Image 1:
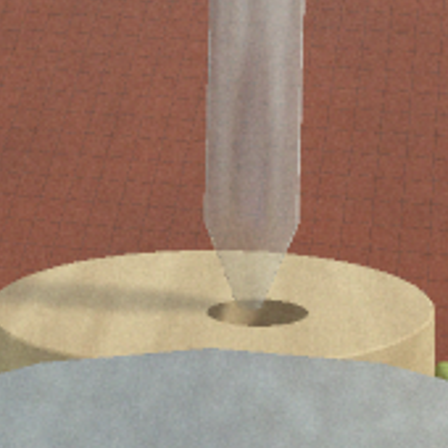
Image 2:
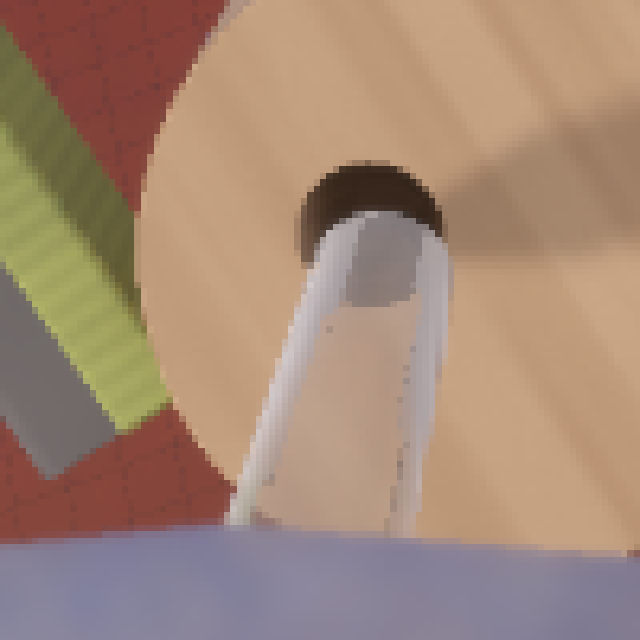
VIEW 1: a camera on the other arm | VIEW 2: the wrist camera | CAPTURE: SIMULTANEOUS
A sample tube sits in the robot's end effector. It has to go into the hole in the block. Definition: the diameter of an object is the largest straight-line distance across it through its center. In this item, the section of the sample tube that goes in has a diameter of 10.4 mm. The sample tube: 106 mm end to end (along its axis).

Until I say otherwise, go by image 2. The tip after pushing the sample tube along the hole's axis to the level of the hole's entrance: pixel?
(391, 245)

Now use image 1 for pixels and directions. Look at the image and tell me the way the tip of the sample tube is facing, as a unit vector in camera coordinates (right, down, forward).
[-0.02, 1.00, 0.01]

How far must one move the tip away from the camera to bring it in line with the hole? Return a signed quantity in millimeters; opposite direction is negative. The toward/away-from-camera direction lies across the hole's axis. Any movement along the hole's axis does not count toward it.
-1.5

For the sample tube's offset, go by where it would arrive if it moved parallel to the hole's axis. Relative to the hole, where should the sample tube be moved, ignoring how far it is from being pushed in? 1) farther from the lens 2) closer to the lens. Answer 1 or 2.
2

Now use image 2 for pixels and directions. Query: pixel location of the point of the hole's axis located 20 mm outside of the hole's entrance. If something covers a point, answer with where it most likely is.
(353, 309)

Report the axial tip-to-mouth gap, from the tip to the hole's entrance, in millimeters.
0.2 mm

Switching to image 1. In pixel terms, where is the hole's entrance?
(257, 312)

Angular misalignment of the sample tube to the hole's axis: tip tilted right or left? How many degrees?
Left, 1°

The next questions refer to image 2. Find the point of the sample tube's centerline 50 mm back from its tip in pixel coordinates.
(332, 480)

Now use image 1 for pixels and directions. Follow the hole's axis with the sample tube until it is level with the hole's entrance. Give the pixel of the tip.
(249, 308)

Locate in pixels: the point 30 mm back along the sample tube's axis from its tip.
(255, 35)

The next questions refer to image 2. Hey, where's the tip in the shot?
(391, 246)

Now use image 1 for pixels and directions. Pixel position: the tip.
(249, 306)

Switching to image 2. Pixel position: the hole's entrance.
(370, 234)

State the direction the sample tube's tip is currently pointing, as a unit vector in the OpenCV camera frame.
[0.11, -0.08, 0.99]
